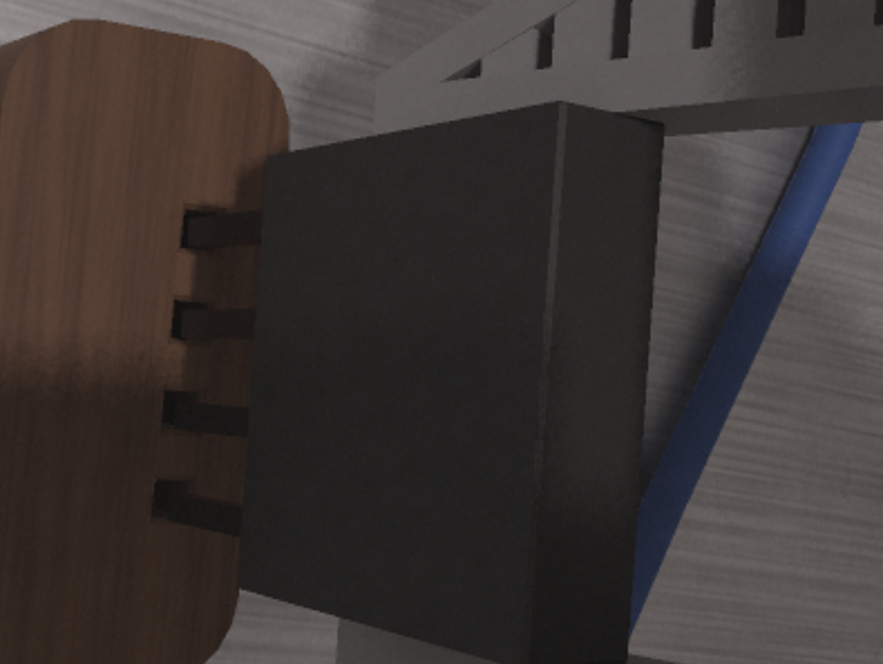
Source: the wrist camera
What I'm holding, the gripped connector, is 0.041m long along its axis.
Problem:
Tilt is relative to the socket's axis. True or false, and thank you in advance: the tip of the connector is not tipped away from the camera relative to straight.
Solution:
True
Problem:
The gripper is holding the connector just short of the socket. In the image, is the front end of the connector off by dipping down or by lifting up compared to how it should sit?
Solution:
down
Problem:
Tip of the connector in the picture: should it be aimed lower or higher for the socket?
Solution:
higher
